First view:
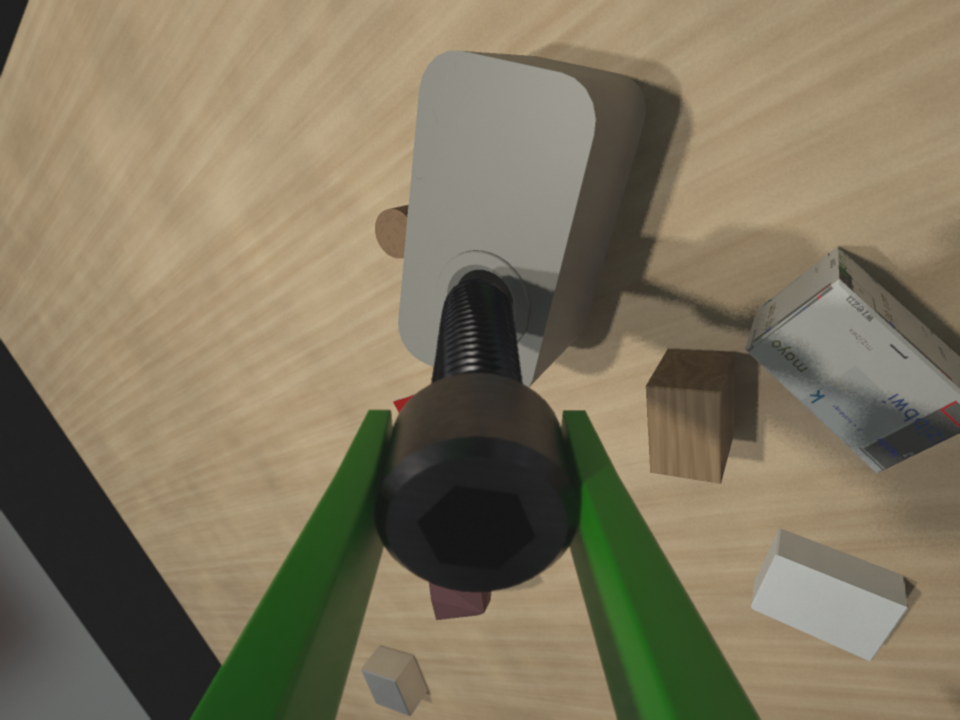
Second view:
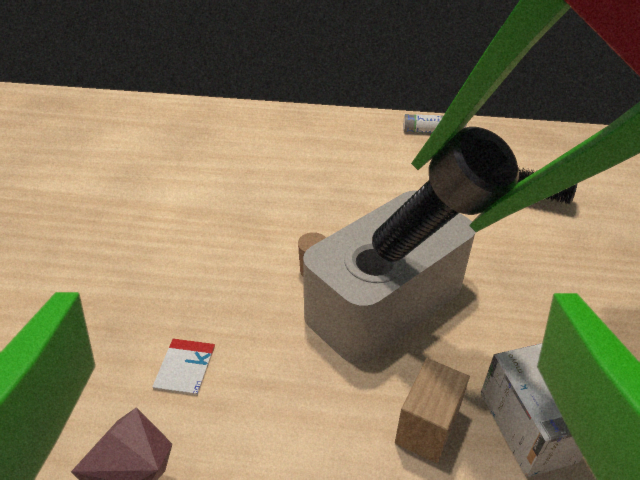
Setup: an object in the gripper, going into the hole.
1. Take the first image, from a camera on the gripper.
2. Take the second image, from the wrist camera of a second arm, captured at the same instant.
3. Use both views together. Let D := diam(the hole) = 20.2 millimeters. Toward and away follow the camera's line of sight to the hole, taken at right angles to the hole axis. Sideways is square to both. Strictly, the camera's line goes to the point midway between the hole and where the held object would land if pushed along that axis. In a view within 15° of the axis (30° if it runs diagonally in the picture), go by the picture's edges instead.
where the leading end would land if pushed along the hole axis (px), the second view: [386, 260]
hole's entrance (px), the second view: [375, 259]
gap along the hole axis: 11.3 mm
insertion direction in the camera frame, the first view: [0.49, -0.40, 0.78]
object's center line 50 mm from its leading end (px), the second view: [442, 197]
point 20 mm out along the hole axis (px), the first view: [445, 326]
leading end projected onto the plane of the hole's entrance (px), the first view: [495, 298]
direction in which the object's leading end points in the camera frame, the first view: [0.00, -0.47, 0.88]
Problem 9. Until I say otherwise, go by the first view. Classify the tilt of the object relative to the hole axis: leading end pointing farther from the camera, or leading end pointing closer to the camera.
farther
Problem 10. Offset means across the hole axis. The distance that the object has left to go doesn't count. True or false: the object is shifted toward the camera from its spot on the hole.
True
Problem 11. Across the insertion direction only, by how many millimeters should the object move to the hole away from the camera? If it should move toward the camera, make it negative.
+5.7 mm
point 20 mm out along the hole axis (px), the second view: [378, 230]
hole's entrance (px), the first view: [480, 303]
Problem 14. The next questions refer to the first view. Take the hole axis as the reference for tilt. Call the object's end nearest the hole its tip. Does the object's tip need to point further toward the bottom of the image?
Yes
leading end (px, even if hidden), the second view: [388, 245]
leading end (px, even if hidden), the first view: [477, 310]
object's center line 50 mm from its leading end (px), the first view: [477, 407]
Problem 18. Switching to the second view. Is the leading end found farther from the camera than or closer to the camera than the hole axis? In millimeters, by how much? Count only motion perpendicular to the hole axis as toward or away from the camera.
closer, 0.3 mm
